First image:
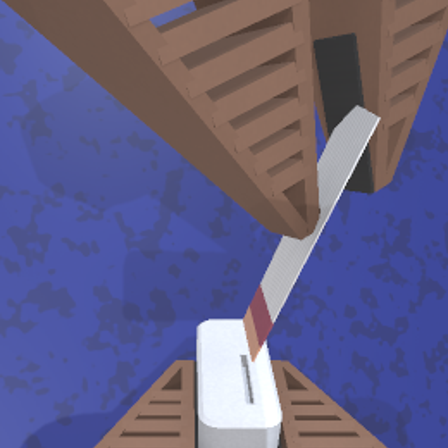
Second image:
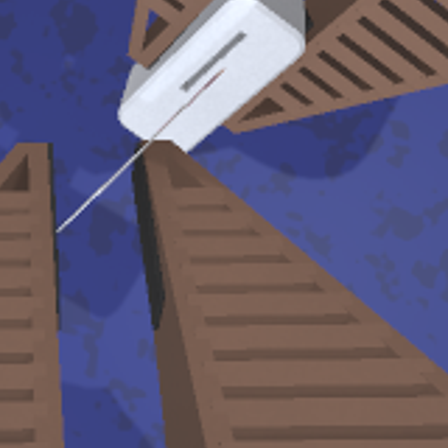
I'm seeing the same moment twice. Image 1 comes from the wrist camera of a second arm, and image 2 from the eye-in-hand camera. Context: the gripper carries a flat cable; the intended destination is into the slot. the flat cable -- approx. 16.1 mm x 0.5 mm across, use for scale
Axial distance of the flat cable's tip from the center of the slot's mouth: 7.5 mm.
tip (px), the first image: (247, 339)
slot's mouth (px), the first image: (246, 376)
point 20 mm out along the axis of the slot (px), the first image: (253, 298)
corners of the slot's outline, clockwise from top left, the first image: (240, 353), (246, 353), (253, 402), (247, 402)
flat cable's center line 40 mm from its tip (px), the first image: (336, 161)
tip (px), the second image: (195, 96)
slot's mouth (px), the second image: (212, 63)
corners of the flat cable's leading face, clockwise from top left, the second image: (168, 120), (222, 68), (224, 70), (170, 122)
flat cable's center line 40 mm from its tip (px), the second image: (97, 192)
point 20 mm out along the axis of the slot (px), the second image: (202, 125)
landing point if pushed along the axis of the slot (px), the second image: (199, 74)
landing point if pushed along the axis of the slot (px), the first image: (245, 366)
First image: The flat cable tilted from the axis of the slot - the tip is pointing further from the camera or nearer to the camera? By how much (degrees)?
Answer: nearer, 3.7°
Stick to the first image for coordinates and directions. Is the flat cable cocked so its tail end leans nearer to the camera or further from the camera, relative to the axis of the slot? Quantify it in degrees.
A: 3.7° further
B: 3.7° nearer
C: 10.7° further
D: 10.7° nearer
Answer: A
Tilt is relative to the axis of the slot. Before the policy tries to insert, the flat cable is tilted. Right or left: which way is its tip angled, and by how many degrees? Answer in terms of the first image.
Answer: Left, 18.6 degrees
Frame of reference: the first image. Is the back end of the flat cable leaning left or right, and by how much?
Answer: Right, 18.6°
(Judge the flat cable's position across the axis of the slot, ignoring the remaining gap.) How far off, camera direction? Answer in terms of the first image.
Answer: 4 mm too far from the camera.
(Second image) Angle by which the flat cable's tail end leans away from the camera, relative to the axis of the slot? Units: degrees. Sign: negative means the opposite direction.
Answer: -9.8
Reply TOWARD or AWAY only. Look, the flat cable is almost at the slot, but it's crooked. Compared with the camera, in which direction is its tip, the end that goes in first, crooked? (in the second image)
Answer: AWAY
